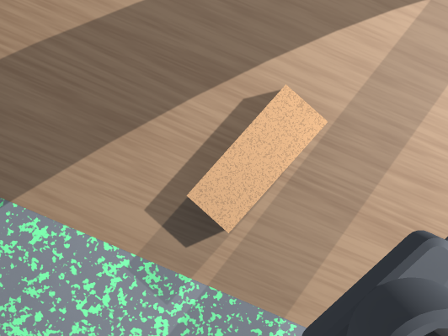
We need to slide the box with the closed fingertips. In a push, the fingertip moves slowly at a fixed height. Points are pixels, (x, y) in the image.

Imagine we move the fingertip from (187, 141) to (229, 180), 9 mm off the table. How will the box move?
It slides, and turns counterclockwise by about 20° (seen from above).
